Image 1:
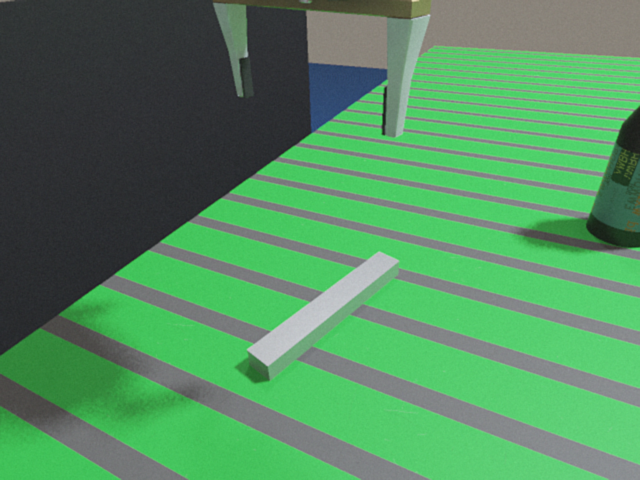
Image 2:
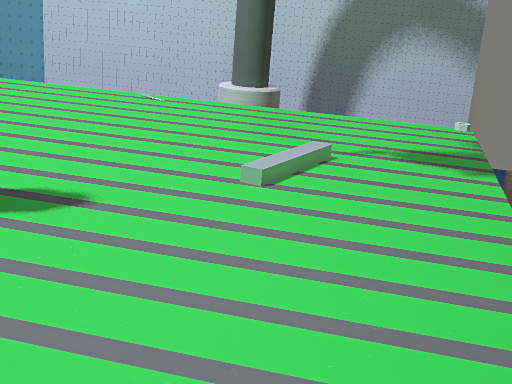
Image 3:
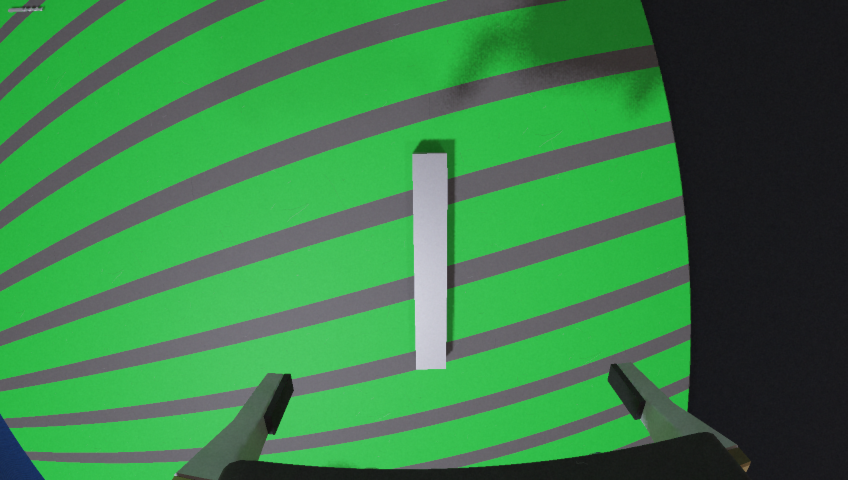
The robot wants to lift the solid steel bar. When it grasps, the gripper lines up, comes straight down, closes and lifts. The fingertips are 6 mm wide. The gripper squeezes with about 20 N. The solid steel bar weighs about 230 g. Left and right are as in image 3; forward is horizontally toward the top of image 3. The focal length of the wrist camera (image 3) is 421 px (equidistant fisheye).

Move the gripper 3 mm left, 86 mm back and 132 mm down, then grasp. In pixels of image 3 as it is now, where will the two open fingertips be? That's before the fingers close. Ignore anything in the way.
(359, 377) and (498, 375)

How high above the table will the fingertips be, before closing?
6 mm

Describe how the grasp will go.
The fingers miss it, and close on air.

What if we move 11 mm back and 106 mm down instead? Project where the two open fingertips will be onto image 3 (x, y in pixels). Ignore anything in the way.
(349, 283) and (521, 280)

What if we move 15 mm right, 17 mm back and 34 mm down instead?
(362, 370) and (599, 360)

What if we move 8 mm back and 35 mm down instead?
(320, 345) and (567, 340)

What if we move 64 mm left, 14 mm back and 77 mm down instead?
(213, 307) and (396, 310)
